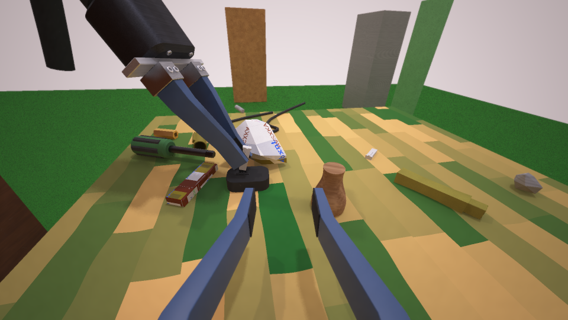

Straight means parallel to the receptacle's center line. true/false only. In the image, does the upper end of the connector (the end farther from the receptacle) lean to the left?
false
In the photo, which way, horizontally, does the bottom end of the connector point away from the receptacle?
Left
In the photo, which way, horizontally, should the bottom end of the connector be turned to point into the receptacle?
Right
